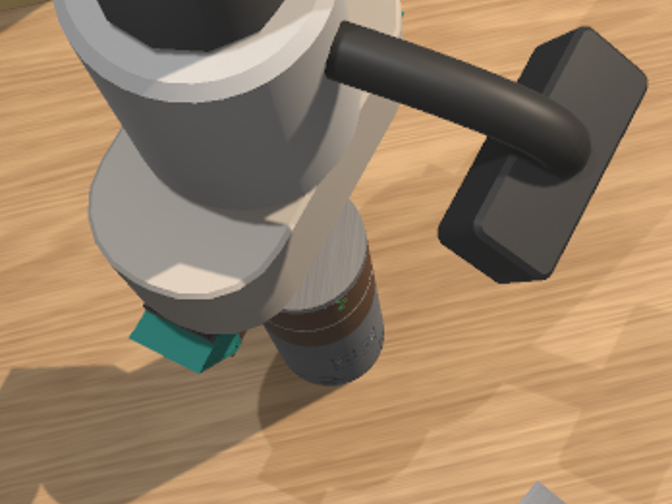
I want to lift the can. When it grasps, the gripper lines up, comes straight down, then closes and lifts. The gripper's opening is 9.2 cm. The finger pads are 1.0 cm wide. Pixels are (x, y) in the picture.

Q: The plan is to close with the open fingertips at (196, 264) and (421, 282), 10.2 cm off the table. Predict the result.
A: It's held firmly, and lifts cleanly.
